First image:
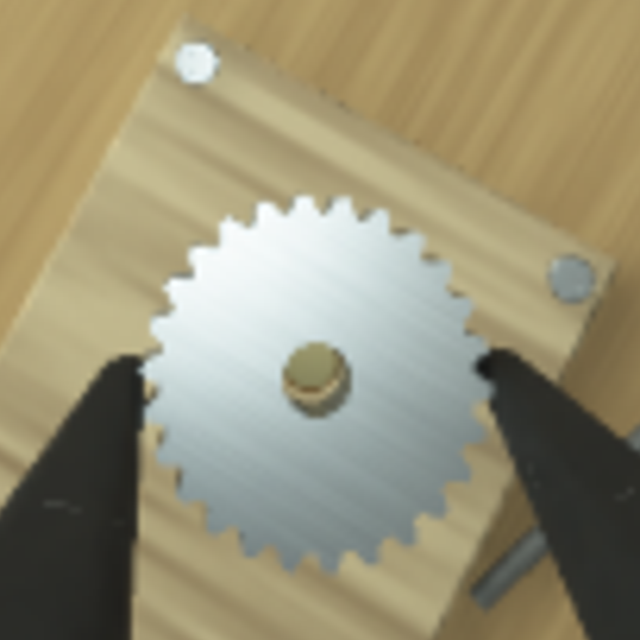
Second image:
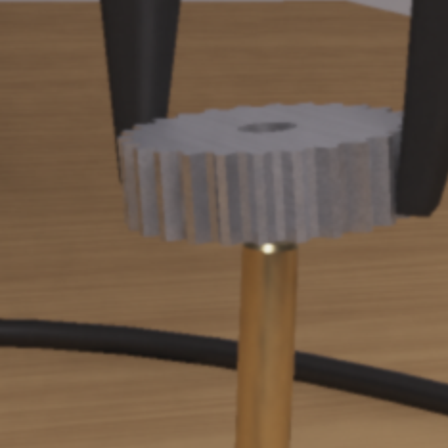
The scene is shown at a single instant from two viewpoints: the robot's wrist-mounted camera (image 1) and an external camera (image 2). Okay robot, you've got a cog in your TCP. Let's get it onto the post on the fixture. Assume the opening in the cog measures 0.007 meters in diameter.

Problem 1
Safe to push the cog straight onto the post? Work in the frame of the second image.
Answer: No. Tilt the cog's back end 6° right, pivoting on its leading end. Then guide it straight on.
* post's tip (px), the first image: x=309, y=360
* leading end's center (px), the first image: x=309, y=366
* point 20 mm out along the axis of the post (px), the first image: x=309, y=400
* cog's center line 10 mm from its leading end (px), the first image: x=317, y=379
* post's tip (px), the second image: x=270, y=240
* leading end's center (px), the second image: x=272, y=212
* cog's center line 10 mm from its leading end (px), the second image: x=267, y=127
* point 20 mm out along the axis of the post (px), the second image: x=277, y=70
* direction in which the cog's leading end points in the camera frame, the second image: [0.06, 0.95, 0.30]
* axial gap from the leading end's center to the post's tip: 3.4 mm
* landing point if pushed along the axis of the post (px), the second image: x=270, y=240
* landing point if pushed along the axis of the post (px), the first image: x=309, y=360
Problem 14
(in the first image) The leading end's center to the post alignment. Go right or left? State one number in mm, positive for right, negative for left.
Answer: 0.0
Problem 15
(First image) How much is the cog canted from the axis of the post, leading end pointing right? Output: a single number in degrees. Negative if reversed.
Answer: -4
